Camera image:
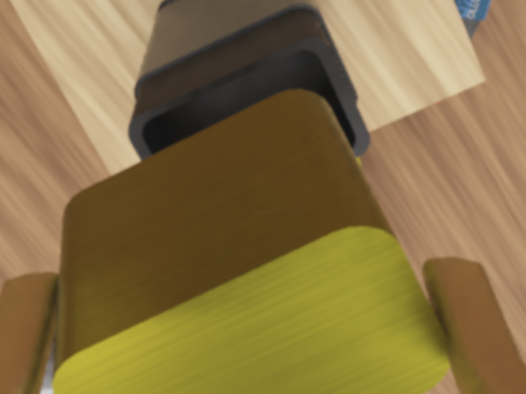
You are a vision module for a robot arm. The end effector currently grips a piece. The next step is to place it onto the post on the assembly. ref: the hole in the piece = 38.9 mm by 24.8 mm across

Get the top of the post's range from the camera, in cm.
14.5 cm

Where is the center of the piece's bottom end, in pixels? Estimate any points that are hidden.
x=221, y=212

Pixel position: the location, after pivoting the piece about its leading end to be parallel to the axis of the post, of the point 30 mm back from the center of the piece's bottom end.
x=221, y=331

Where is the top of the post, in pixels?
x=249, y=136

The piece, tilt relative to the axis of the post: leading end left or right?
Left

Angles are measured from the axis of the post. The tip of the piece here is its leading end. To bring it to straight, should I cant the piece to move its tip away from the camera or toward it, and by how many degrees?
Tip away from the camera, 9°

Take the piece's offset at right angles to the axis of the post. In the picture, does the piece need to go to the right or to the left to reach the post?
It needs to go to the right.

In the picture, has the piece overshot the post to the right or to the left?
It has overshot to the left.

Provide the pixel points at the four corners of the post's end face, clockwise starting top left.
x=120, y=123, x=322, y=30, x=376, y=149, x=181, y=233

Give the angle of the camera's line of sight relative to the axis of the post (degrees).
22 degrees

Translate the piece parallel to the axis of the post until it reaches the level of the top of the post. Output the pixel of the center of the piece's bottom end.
x=221, y=155

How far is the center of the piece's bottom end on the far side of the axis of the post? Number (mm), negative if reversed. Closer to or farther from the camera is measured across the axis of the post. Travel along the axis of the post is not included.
3.3

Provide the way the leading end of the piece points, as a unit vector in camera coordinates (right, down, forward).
[-0.13, -0.46, 0.88]

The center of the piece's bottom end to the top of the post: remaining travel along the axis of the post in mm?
21.4 mm

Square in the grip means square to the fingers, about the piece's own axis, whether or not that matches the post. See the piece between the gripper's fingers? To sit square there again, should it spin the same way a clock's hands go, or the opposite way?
It should spin the same way as a clock's hands, by 24°.

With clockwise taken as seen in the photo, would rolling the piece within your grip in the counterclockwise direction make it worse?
Yes

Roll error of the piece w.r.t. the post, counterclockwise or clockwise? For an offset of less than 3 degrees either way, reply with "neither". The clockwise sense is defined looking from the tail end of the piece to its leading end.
neither

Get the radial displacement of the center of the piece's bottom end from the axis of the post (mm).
5.8 mm
